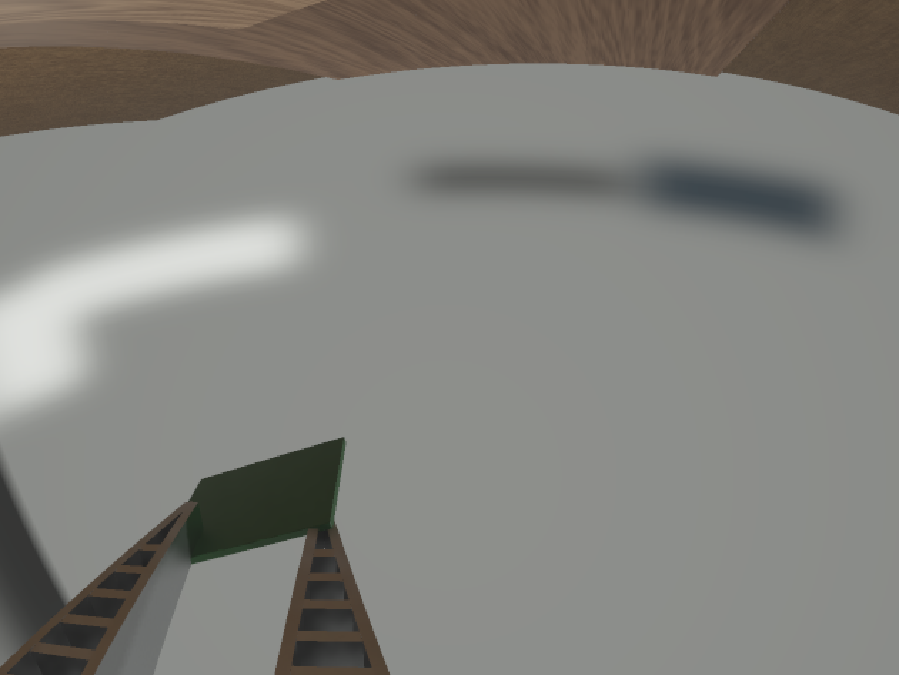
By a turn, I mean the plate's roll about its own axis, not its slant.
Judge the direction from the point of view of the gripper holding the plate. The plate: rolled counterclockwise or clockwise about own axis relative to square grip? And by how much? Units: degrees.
Counterclockwise, 18°

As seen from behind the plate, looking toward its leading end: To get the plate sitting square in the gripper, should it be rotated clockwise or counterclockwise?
Clockwise

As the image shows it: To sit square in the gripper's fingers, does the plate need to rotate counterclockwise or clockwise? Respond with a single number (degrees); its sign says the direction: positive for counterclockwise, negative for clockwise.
-18

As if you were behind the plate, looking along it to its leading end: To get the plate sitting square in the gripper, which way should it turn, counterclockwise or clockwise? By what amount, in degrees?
Clockwise, 18°
